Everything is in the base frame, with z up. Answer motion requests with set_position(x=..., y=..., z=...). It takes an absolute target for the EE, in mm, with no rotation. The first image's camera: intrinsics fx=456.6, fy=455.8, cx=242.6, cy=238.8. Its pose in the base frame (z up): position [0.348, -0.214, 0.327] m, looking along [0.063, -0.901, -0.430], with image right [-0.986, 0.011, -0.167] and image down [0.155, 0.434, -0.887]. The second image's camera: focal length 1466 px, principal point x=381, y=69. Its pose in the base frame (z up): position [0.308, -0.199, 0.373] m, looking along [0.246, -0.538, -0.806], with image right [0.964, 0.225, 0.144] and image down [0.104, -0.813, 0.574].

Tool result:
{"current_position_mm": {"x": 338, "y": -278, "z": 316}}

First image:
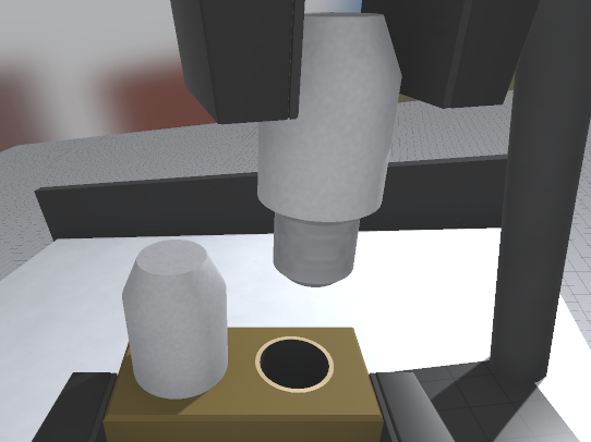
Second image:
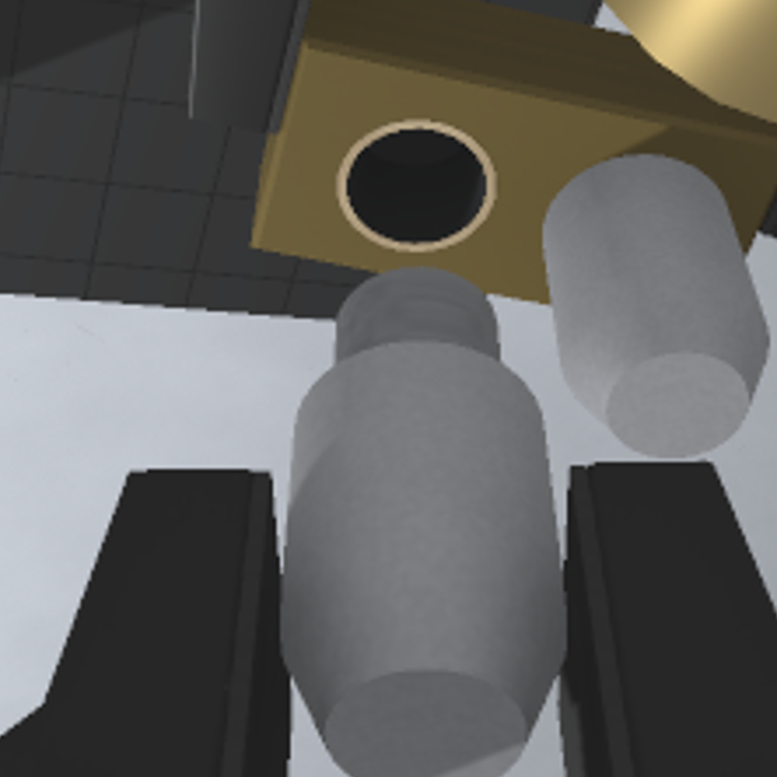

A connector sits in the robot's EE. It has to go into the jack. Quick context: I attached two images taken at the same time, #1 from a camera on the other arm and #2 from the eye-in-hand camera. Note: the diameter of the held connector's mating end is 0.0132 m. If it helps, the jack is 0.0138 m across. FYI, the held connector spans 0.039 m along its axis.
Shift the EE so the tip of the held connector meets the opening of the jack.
set_position(x=343, y=-283, z=293)
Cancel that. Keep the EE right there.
set_position(x=338, y=-278, z=316)
